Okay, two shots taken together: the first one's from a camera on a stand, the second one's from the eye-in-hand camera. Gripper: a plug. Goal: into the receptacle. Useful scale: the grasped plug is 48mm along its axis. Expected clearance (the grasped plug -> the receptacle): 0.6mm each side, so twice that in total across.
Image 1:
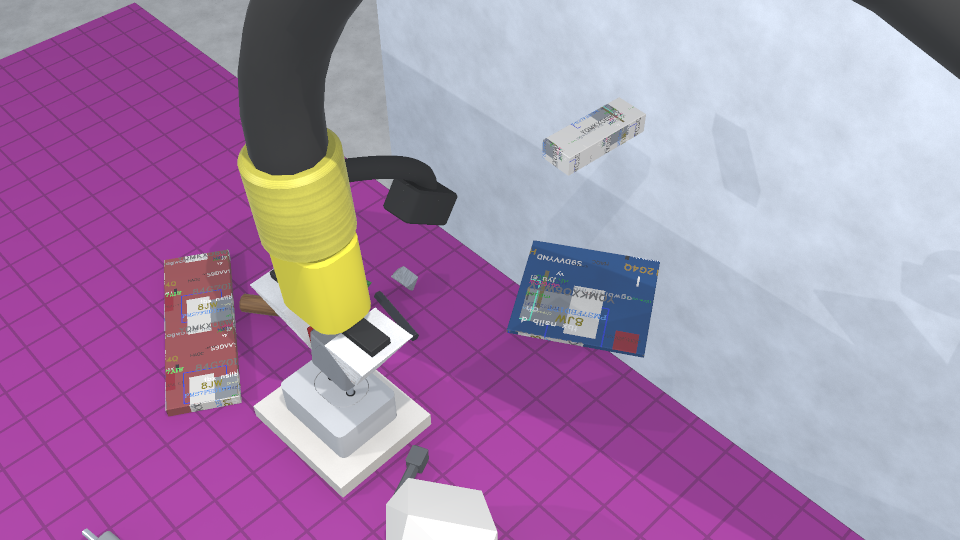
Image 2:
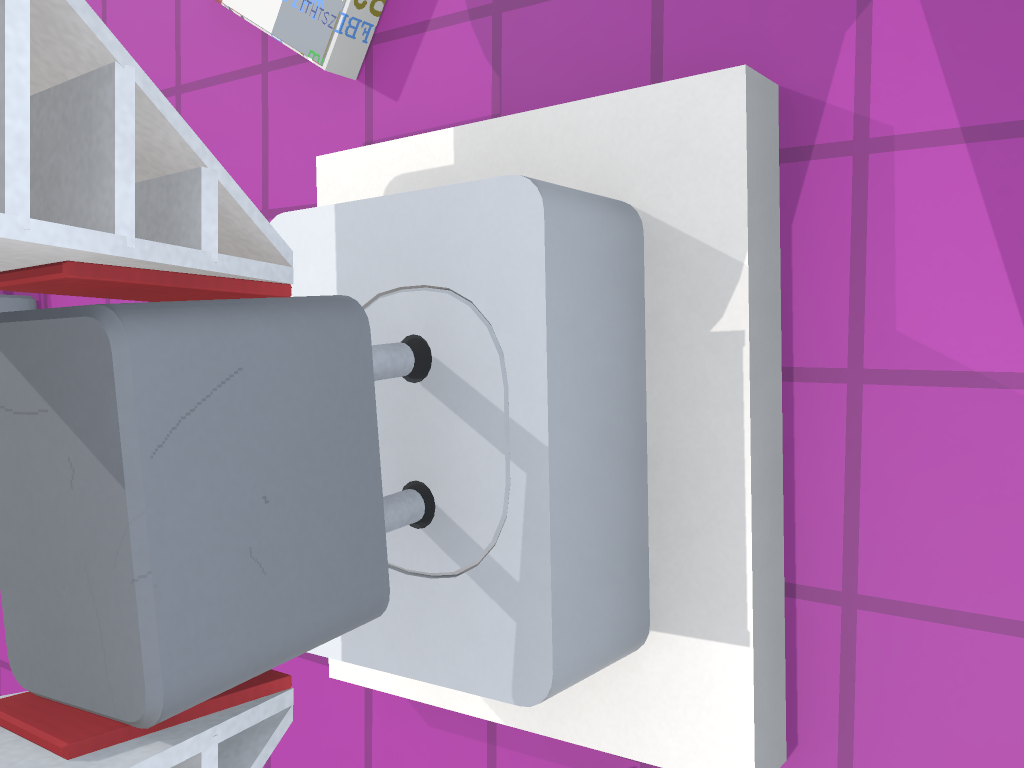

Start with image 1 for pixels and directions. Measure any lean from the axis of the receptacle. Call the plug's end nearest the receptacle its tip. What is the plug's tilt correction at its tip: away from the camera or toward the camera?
The tip needs 2° toward the camera.
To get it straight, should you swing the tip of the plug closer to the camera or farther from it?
closer
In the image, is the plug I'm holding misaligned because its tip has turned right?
No
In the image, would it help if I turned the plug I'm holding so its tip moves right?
Yes
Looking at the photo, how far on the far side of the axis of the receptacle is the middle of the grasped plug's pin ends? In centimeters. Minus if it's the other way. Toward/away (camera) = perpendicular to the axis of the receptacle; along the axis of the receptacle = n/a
-0.01
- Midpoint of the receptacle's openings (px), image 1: (341, 384)
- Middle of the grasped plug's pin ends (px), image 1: (341, 384)
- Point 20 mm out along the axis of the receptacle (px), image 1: (338, 366)
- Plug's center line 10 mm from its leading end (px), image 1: (340, 375)
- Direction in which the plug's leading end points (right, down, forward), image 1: [-0.08, 0.67, 0.73]
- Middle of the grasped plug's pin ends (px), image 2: (408, 432)
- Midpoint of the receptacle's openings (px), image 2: (415, 431)
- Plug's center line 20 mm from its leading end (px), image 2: (295, 459)
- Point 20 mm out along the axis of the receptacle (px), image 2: (295, 445)
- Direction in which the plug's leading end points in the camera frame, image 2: [0.54, -0.11, 0.84]
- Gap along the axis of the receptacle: 0.10 cm
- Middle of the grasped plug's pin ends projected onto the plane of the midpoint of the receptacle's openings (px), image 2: (414, 431)
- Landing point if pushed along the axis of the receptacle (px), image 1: (341, 385)
